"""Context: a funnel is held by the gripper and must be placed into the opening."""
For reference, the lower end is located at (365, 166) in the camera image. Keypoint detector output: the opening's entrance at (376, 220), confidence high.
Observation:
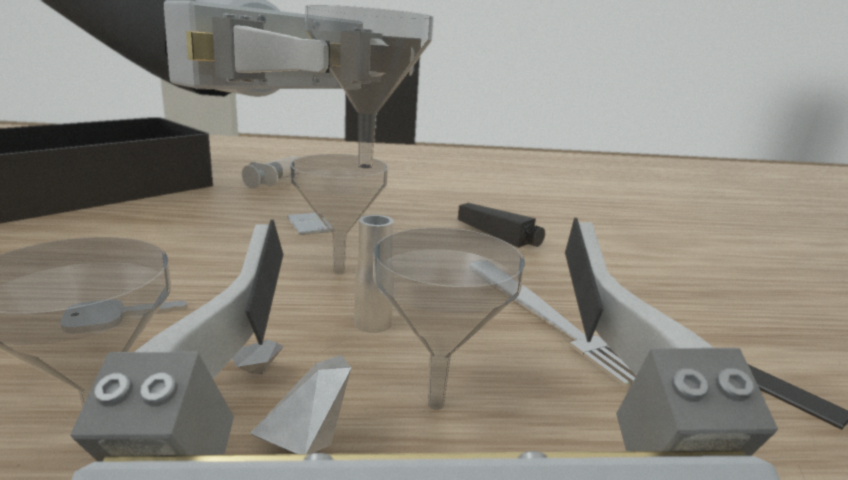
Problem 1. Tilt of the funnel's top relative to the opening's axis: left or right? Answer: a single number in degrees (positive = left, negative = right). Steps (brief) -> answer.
Lower end at (365, 166)
50 mm back along its center line: (368, 60)
If it were straight, that would be at (367, 61)
The difference has a component of 1.1 px right
At about 2.17 px/mm, that's 1.1 / 2.17 = 0.5 mm
Its top leans asin(0.5 / 50) = 1° that way, so its lower end points left
Final answer: -1
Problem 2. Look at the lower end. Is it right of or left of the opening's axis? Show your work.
Lower end at (365, 166), opening at (376, 220)
Gap along the axis ≈ 25.2 mm
Pushed straight in, it lands at (364, 214)
Its miss has a component of 12.5 px left
Scale that way ≈ 1.98 px/mm
Offset = 12.5 / 1.98 = 6.3 mm
Final answer: Left
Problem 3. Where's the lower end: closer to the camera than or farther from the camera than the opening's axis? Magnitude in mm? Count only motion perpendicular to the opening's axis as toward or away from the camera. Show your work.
Lower end at (365, 166), opening at (376, 220)
Gap along the axis ≈ 25.2 mm
Pushed straight in, it lands at (364, 214)
Its miss has a component of 5.0 px farther from the camera
Scale that way ≈ 0.65 px/mm
Offset = 5.0 / 0.65 = 7.7 mm
Final answer: 7.7 mm farther
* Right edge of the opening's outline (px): (389, 220)
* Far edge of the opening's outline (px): (376, 215)
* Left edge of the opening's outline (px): (362, 219)
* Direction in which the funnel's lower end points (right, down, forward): [-0.07, 0.94, 0.33]
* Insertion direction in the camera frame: [-0.07, 0.93, 0.37]
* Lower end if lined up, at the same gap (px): (378, 171)
